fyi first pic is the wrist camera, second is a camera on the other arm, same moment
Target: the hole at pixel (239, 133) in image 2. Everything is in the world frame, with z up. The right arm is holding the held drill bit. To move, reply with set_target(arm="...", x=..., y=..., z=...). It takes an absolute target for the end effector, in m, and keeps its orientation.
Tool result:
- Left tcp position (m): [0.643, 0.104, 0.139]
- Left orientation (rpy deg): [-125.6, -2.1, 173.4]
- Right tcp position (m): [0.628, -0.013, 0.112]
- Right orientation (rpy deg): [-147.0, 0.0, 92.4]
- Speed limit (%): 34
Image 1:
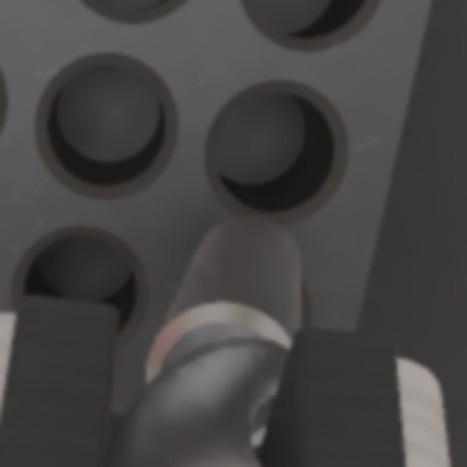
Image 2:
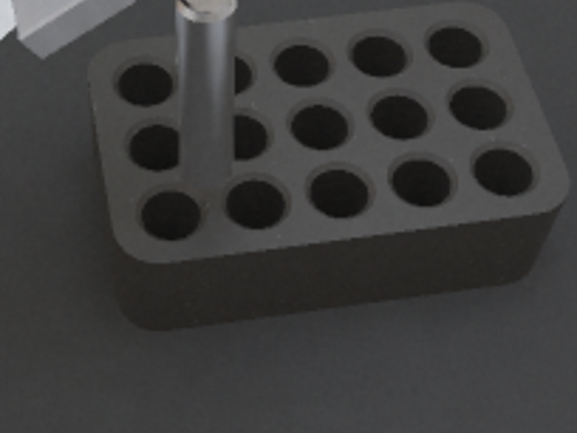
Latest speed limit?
34%
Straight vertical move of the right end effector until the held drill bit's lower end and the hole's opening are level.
set_target(arm="right", x=0.628, y=-0.013, z=0.101)
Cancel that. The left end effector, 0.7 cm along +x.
set_target(arm="left", x=0.650, y=0.104, z=0.139)
